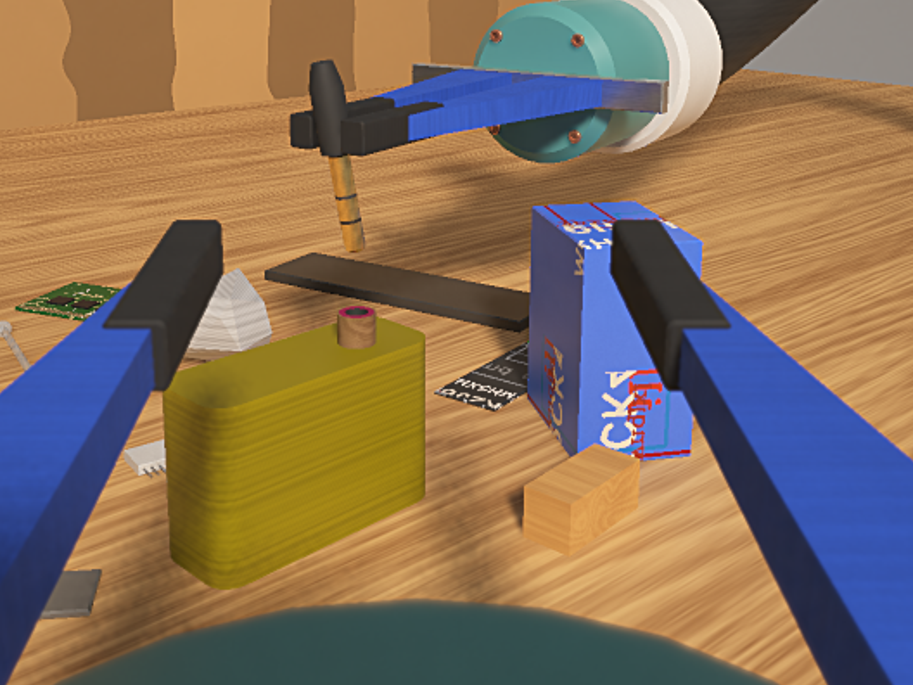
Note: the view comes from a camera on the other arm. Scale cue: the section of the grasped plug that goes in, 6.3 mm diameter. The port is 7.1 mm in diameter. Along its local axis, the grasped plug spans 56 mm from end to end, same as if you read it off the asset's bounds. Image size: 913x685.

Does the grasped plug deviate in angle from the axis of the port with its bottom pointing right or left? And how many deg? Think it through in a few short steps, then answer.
Bottom at (355, 250)
50 mm back along its center line: (325, 84)
If it were straight, that would be at (353, 80)
The difference has a component of 28.3 px left
At about 3.53 px/mm, that's 28.3 / 3.53 = 8.0 mm
Its rear end leans asin(8.0 / 50) = 9° that way, so its bottom points right
So: Right, 9°

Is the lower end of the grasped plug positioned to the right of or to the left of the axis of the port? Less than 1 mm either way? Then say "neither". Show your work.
Bottom at (355, 250), port at (356, 312)
Gap along the axis ≈ 19.1 mm
Pushed straight in, it lands at (356, 312)
Its miss has a component of 0.1 px left
Scale that way ≈ 3.37 px/mm
Offset = 0.1 / 3.37 = 0.0 mm
So: neither

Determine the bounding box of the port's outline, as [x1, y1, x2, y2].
[344, 308, 368, 316]

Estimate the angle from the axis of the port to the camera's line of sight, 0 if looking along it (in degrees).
71°

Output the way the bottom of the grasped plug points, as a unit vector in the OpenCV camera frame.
[0.16, 0.96, 0.25]
